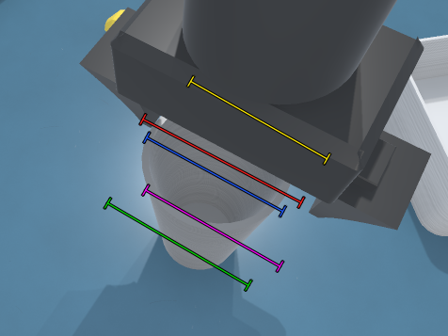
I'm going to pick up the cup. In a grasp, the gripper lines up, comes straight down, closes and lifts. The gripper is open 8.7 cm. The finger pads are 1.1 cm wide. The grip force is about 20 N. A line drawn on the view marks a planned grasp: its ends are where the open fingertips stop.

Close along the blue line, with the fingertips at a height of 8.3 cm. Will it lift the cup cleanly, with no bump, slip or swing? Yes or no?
Yes
